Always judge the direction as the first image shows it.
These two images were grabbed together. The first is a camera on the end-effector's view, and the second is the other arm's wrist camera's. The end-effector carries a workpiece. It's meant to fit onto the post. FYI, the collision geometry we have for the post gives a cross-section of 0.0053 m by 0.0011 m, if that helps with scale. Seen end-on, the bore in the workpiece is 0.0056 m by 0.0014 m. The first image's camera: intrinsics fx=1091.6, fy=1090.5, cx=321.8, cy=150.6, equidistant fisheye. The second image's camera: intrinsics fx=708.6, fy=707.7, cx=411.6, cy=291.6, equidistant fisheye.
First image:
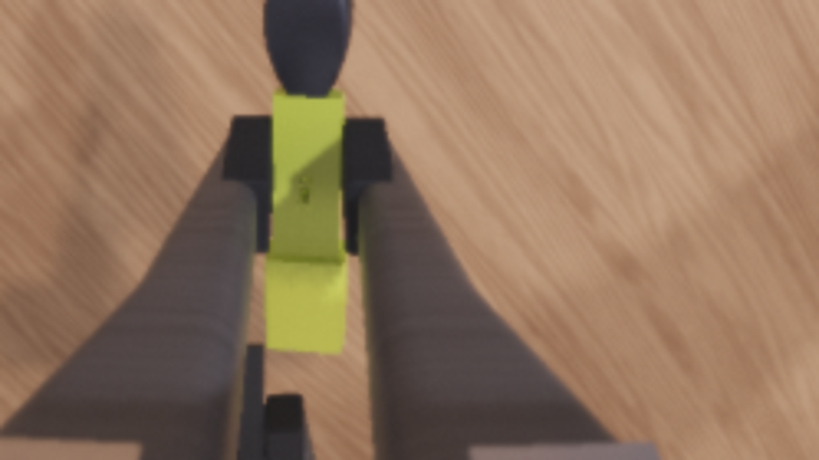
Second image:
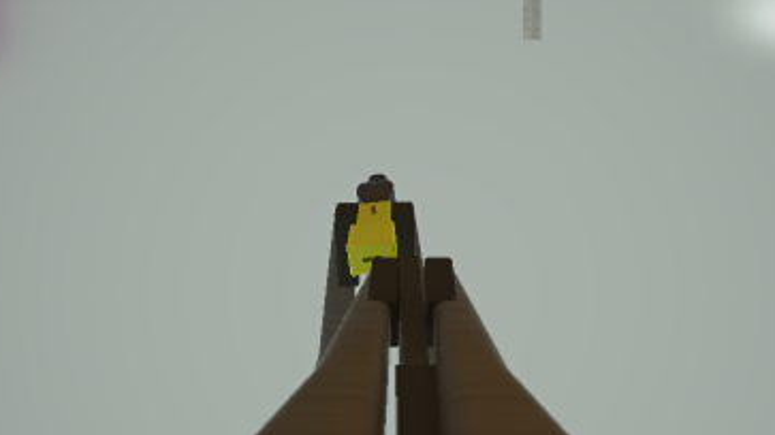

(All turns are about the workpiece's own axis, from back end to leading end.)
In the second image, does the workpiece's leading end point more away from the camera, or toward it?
Toward
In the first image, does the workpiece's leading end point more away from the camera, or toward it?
Away
